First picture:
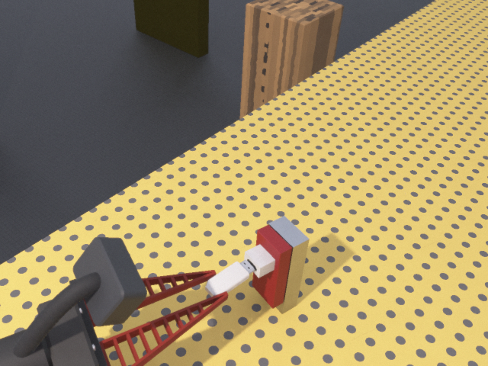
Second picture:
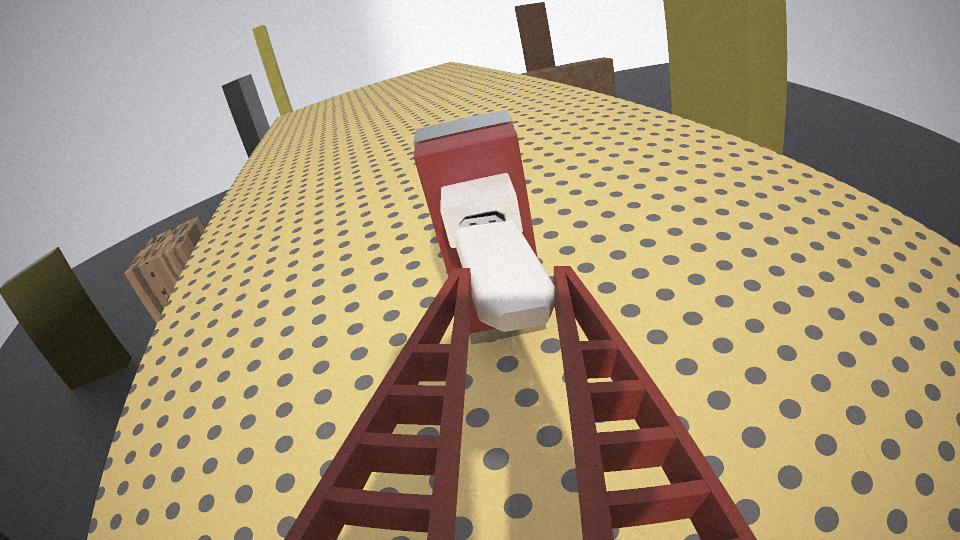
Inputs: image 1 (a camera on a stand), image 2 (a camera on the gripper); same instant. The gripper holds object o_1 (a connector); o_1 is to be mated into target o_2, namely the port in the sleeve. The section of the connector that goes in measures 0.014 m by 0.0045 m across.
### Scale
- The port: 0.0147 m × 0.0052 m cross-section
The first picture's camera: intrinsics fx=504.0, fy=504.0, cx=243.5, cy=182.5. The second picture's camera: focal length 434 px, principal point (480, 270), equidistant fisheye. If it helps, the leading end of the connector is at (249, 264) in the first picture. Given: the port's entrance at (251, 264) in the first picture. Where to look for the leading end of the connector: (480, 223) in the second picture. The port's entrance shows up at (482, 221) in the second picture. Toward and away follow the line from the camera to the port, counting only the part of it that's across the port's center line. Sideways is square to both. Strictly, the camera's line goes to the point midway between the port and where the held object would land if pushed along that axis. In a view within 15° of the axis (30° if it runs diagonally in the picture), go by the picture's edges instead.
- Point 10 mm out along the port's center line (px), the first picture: (243, 269)
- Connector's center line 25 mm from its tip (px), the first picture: (230, 278)
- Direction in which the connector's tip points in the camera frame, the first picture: [0.73, -0.41, 0.55]
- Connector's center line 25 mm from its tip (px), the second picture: (498, 262)
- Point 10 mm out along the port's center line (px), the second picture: (485, 236)
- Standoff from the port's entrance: 2.1 mm
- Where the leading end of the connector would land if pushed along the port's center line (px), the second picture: (479, 220)
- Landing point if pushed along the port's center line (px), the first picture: (251, 263)
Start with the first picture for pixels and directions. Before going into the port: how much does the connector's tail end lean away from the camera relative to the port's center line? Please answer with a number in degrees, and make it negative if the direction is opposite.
-4
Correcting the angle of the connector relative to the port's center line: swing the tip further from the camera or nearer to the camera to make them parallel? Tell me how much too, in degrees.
Nearer, 4 deg
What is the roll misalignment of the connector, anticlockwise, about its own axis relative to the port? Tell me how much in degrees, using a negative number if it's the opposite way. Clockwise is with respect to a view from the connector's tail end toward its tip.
-9
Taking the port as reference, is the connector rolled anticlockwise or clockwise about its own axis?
Clockwise
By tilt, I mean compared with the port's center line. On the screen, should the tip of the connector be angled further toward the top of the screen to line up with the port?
No
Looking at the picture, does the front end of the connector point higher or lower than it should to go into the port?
higher
